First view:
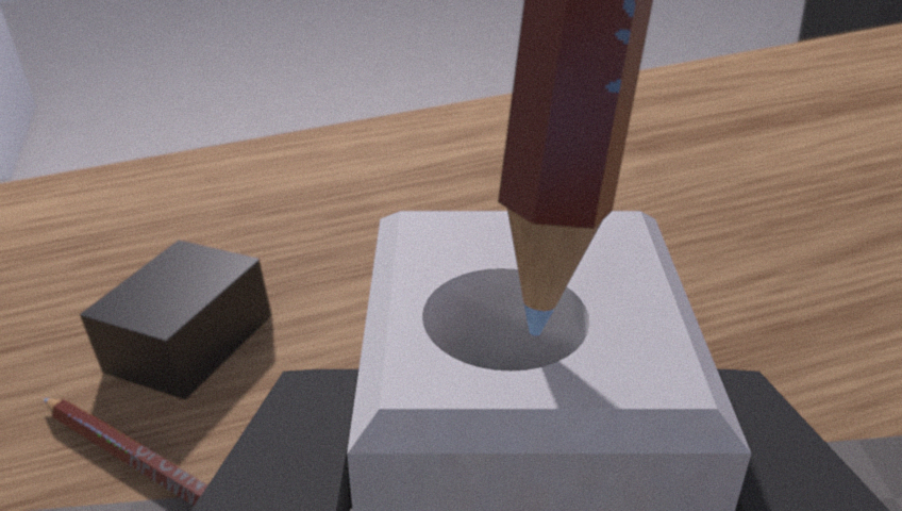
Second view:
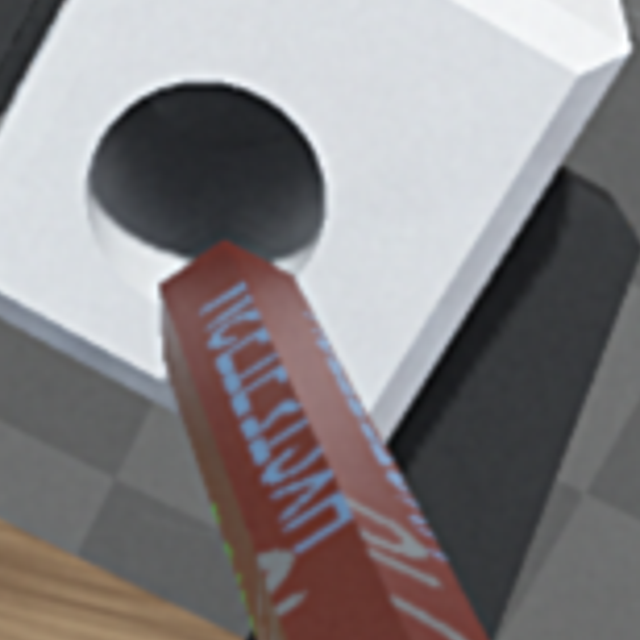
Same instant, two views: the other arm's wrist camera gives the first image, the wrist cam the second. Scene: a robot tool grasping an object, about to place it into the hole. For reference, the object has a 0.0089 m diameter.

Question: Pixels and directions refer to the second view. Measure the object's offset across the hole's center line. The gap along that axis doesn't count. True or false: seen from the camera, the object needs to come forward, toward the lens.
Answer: True
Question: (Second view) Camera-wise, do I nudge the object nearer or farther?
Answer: nearer
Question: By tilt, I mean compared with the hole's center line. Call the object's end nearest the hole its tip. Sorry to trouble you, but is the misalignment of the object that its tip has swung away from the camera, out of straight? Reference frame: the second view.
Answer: Yes
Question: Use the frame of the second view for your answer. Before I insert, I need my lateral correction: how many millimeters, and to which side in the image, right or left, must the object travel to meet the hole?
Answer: 0.9 mm, left
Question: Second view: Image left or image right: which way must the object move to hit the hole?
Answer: Image left
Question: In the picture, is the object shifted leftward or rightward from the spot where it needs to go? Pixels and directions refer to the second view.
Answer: It's shifted rightward.
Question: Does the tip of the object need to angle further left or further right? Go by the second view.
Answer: Further right
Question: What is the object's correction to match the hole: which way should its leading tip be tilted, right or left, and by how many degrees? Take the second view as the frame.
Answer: Right, 8 degrees
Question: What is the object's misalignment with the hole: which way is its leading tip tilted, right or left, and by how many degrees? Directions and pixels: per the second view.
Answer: Left, 8 degrees
